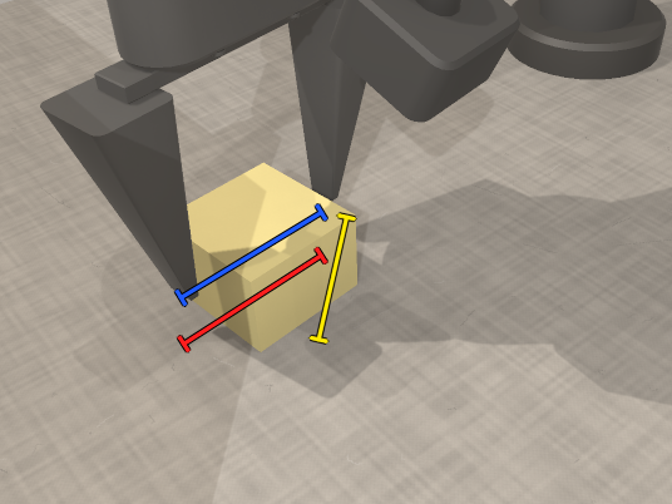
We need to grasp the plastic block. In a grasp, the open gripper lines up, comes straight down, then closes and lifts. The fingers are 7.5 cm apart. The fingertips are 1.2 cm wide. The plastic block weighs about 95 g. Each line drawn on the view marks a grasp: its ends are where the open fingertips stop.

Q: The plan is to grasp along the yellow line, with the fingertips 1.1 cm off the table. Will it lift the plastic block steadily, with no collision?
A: No
